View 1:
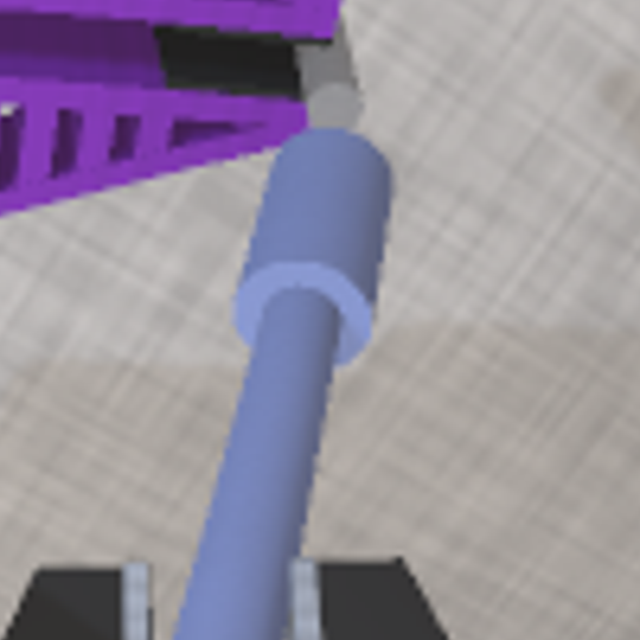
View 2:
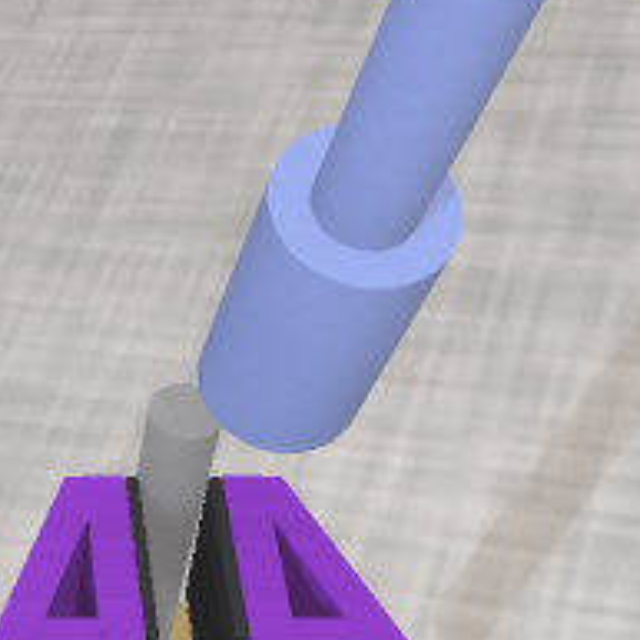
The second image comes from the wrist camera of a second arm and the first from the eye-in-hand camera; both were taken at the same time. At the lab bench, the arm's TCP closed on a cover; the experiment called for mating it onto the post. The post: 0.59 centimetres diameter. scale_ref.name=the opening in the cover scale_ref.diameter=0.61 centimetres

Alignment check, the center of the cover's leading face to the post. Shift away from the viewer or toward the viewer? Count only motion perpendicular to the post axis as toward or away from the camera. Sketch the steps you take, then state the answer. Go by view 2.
View 2: leading end at [278, 381], post at [186, 411]
View 1: leading end at [332, 179], post at [335, 109]
Let g be the gap along the axis, d the offset away from view 2's camera, and s the offset to the right in view 2
s ≈ 6.4 mm
In view 2 it looks 3.6 mm out along the axis: 0.66 g + 0.75 d - 0.03 s = 3.6
In view 1 it looks -1.7 mm across the axis (right is positive): 0.77 d - 0.64 s = -1.7
Solving: g = 2.2 mm, d = 3.1 mm
Answer: Toward

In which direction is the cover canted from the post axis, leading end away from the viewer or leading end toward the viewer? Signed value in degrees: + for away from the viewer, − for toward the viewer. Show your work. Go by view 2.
If it were straight, the cover would be seen about 43° from end-on
It's seen about 33° from end-on
Its rear end leans 43 - 33 = 10° toward the viewer, so its leading end points away from the viewer
Answer: 10
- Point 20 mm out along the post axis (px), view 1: [357, 222]
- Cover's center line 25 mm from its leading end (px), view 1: [299, 329]
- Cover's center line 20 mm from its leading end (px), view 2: [350, 234]
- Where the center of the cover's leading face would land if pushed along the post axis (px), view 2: [273, 401]
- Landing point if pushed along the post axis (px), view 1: [330, 167]

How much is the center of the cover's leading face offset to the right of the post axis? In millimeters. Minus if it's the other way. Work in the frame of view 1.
-1.7

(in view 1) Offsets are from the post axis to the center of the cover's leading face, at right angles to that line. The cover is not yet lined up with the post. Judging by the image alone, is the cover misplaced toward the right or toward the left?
Toward the left
